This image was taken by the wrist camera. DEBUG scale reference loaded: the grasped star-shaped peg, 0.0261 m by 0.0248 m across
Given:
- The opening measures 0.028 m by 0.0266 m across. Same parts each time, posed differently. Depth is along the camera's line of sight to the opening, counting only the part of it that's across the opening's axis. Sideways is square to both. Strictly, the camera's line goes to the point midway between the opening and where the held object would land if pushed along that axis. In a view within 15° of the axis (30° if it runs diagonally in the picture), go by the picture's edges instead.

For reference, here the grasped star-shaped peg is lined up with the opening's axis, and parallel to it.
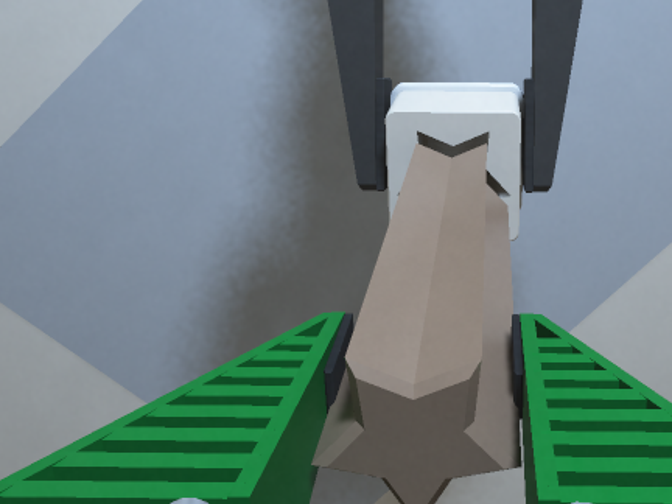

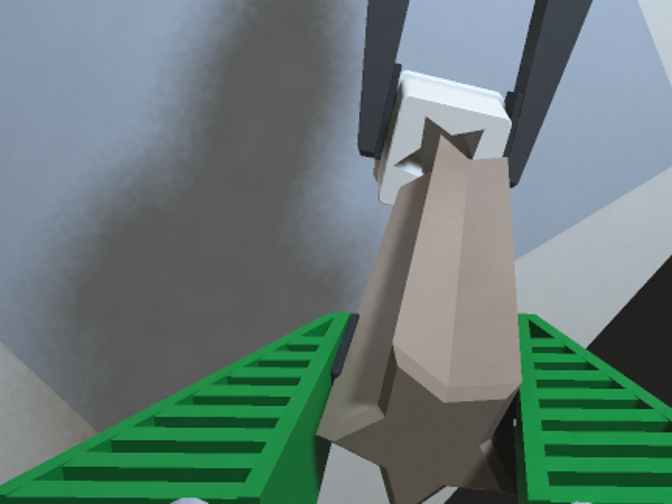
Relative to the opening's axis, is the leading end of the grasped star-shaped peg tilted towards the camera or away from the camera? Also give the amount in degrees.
3° away
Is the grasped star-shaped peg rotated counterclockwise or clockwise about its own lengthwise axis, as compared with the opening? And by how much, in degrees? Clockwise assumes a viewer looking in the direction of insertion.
4° clockwise
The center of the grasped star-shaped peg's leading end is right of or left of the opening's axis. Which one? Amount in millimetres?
2 mm right
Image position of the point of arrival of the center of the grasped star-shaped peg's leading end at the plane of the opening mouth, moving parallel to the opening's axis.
(445, 136)

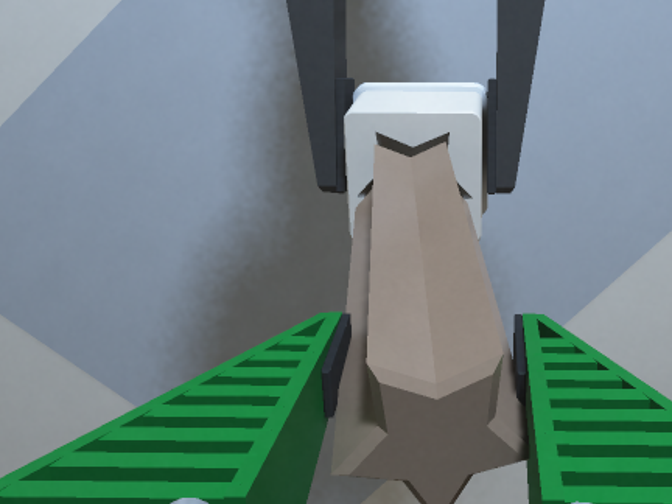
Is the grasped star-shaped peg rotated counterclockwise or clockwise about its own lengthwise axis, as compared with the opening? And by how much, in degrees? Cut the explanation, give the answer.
0°
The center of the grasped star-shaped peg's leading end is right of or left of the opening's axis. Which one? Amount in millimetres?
0 mm
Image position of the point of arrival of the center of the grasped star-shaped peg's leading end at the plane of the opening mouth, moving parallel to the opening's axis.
(413, 181)

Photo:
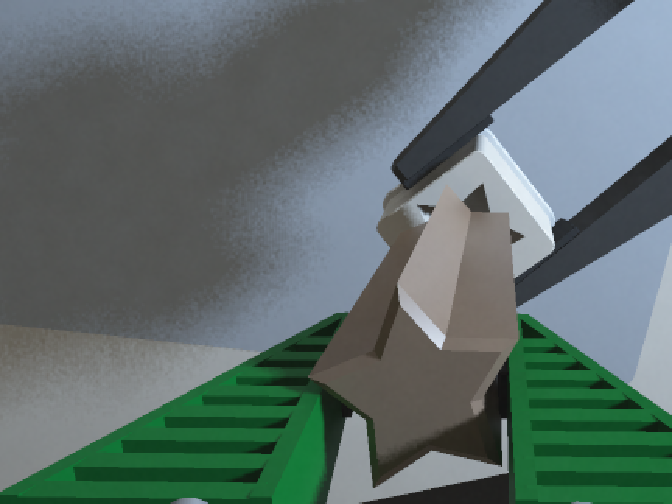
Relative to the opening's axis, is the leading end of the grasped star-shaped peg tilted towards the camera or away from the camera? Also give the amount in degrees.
7° away
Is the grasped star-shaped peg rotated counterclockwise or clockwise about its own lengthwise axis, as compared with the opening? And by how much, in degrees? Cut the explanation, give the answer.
28° counterclockwise
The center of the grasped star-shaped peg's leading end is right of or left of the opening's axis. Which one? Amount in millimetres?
2 mm left
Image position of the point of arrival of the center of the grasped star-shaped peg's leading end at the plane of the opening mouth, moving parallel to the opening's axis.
(459, 229)

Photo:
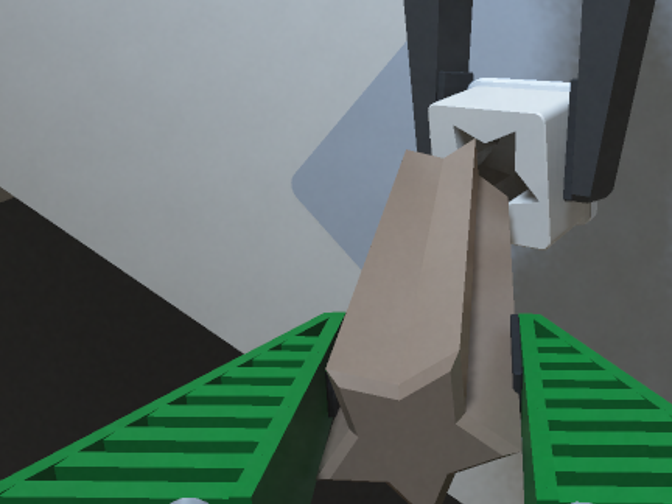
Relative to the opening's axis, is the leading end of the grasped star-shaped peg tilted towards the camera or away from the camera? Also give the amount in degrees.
27° away
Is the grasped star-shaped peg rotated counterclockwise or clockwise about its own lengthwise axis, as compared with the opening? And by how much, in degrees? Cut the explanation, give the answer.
6° counterclockwise
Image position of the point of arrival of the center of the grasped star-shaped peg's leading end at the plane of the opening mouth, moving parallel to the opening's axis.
(467, 176)

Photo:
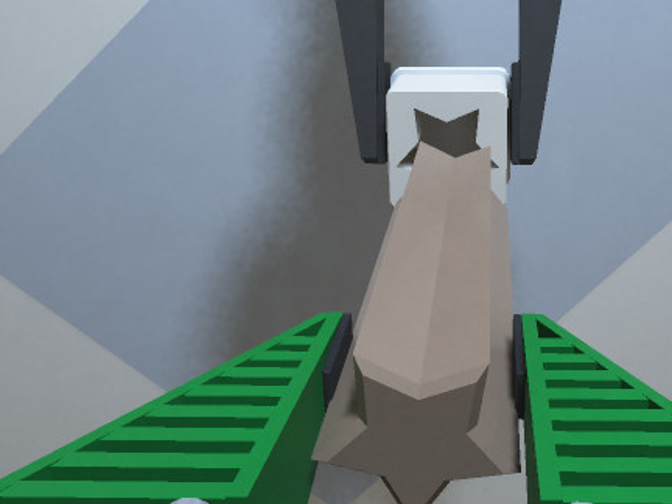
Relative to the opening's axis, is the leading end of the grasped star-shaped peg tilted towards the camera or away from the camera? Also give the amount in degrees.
0°
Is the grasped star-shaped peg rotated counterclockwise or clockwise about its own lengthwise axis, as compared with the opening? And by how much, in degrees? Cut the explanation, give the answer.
4° clockwise
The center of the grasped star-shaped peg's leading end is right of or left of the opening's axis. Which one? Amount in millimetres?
3 mm right
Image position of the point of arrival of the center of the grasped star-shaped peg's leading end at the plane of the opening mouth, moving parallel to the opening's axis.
(458, 151)
